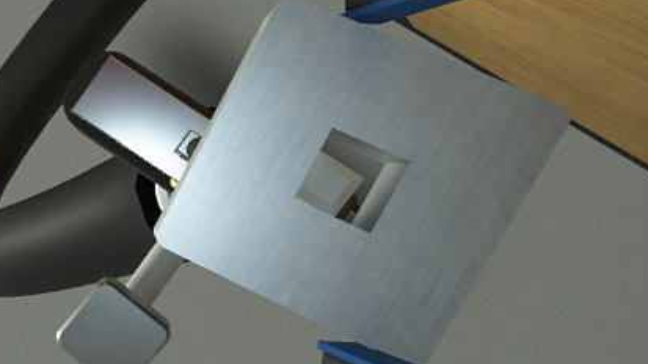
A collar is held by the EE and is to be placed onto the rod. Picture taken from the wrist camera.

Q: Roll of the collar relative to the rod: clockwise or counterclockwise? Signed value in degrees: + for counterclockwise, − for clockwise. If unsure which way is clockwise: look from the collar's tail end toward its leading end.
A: 9

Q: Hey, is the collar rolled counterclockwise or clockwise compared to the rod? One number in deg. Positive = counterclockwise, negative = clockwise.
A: 9
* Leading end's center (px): (331, 180)

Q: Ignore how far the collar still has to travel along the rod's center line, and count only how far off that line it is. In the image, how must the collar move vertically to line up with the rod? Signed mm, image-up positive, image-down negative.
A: -1 mm
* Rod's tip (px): (328, 184)
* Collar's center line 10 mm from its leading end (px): (345, 180)
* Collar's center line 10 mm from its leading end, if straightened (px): (344, 179)

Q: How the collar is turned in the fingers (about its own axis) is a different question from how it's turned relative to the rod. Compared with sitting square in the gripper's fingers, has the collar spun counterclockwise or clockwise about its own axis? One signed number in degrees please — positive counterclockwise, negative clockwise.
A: -24

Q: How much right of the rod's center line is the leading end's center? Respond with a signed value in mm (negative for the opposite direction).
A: -1

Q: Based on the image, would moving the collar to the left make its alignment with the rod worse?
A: Yes
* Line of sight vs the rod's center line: 12°
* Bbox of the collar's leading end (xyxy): [149, 8, 534, 356]
